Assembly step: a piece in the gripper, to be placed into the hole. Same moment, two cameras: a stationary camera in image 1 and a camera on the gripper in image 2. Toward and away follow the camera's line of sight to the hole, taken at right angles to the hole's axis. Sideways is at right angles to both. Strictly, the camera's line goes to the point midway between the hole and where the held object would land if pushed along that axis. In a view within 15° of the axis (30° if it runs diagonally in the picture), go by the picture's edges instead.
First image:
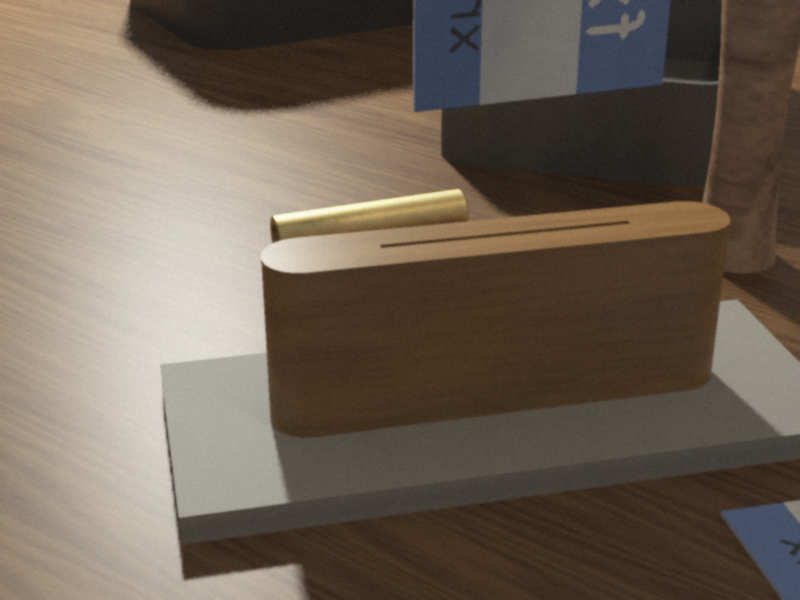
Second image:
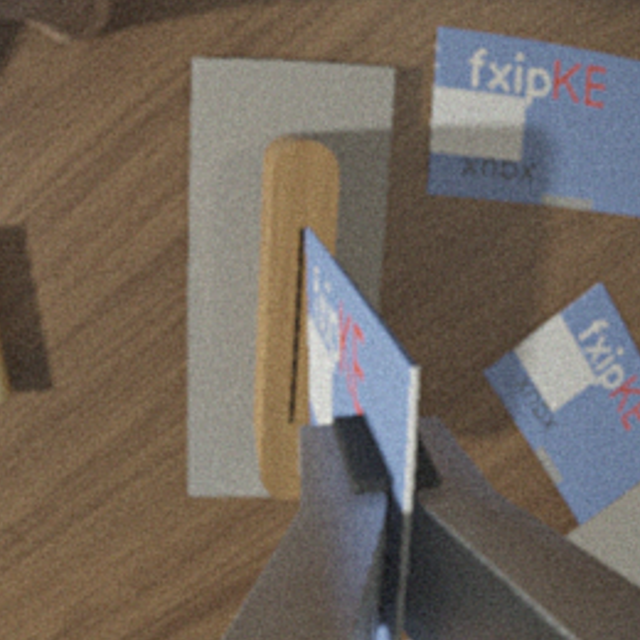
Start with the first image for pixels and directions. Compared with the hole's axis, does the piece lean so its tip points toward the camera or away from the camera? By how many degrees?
away, 1°

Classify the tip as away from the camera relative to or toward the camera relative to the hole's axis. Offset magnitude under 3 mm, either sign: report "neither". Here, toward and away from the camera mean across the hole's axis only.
neither

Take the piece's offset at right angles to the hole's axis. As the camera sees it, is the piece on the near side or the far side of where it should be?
the far side

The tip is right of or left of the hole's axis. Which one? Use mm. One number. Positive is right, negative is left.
5.7

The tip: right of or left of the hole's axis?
right

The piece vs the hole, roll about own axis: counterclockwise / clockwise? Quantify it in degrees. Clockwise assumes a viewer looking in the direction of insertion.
counterclockwise, 5°

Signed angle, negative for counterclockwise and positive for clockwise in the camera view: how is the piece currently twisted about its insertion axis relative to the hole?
-5°
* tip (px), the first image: (540, 97)
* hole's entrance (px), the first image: (507, 234)
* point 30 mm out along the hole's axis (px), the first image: (512, 97)
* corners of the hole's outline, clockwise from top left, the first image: (382, 244), (624, 220), (627, 223), (384, 247)
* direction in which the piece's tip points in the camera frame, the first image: [0.00, 0.88, 0.47]
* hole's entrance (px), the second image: (297, 329)
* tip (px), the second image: (311, 343)
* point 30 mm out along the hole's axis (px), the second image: (310, 369)
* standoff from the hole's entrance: 29.5 mm
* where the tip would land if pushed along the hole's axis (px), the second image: (297, 307)
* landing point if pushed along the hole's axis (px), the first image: (534, 231)

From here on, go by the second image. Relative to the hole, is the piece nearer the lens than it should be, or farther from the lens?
Nearer

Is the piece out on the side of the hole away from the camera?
No
